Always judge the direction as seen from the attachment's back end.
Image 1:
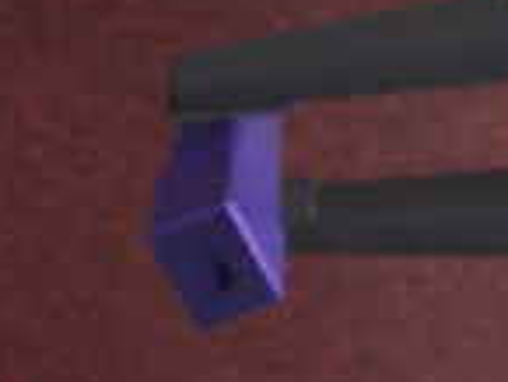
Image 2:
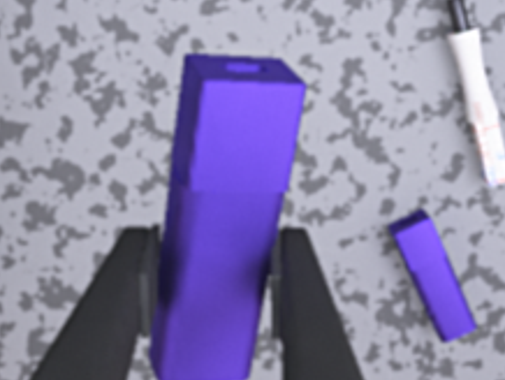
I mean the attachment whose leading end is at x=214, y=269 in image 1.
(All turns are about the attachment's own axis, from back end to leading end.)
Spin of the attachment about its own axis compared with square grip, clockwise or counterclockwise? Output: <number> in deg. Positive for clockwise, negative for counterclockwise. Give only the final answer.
18
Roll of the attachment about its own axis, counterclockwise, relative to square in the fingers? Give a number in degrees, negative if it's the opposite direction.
-18
